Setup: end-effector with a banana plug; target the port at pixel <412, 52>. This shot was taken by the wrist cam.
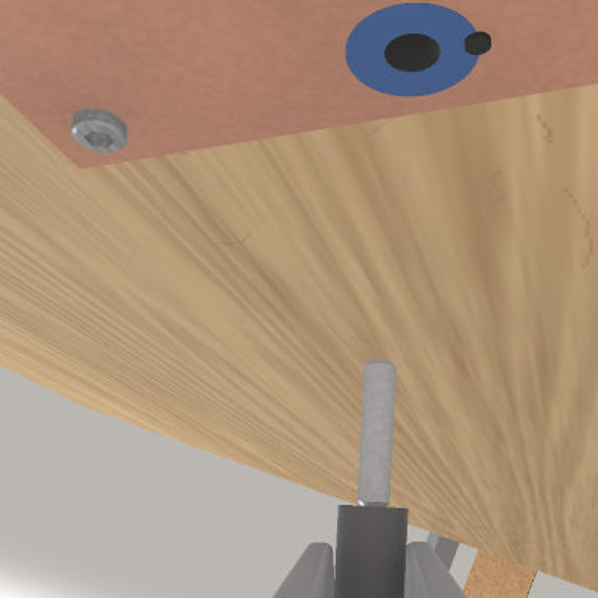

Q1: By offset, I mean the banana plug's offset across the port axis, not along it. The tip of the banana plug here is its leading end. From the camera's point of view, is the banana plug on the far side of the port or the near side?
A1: The far side

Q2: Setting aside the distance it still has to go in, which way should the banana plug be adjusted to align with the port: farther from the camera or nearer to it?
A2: Nearer

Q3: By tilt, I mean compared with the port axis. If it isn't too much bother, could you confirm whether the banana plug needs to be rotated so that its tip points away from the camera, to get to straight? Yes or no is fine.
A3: Yes
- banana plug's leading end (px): (380, 361)
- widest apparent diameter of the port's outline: 56 px
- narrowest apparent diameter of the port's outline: 39 px
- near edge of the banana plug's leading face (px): (380, 359)
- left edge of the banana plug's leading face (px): (369, 361)
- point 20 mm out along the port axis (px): (416, 306)
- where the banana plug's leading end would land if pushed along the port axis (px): (379, 295)
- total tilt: 9°
